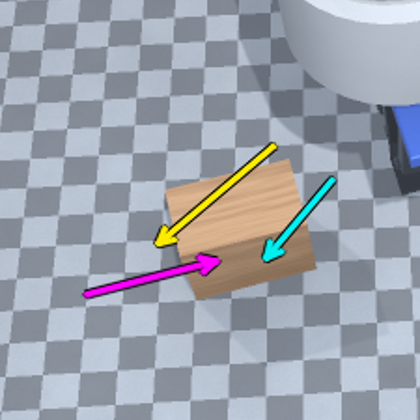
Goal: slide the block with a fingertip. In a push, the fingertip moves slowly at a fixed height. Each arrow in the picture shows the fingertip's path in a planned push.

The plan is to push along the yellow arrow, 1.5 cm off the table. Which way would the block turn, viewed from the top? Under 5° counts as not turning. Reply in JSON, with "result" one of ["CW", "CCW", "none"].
{"result": "CCW"}
